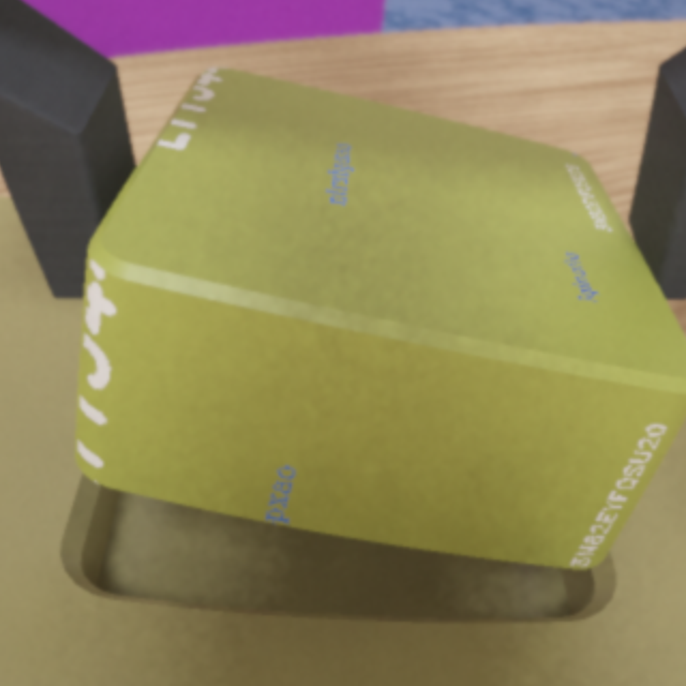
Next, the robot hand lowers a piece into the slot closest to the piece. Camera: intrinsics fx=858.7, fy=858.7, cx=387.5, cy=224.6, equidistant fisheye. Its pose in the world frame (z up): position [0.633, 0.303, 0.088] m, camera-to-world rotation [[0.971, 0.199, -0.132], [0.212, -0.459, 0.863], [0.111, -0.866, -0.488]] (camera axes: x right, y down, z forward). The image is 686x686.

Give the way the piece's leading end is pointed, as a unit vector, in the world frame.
[-0.13, -0.08, -0.99]
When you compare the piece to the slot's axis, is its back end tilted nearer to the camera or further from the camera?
Further
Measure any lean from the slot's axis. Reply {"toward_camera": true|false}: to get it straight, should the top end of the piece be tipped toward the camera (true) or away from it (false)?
{"toward_camera": true}
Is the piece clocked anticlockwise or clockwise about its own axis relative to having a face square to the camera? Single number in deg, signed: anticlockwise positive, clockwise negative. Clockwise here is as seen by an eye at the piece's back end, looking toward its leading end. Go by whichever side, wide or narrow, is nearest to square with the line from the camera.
8
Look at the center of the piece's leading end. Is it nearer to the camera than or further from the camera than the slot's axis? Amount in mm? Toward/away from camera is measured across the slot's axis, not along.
Further, 1.1 mm
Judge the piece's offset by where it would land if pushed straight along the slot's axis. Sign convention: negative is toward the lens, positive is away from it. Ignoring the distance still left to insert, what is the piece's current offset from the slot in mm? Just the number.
1.1
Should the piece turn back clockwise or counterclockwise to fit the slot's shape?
counterclockwise
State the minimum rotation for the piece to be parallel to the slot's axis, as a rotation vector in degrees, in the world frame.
[4, -7, 0]
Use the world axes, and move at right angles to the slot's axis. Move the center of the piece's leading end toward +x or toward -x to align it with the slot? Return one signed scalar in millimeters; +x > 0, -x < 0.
-0.4
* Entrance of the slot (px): (343,419)
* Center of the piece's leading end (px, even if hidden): (354,373)
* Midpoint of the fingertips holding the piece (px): (388,256)
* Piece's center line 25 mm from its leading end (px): (406,196)
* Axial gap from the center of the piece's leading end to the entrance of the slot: 7.0 mm
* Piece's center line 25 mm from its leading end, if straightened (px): (374,196)
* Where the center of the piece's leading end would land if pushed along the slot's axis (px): (349,414)
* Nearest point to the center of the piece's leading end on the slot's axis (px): (348,378)
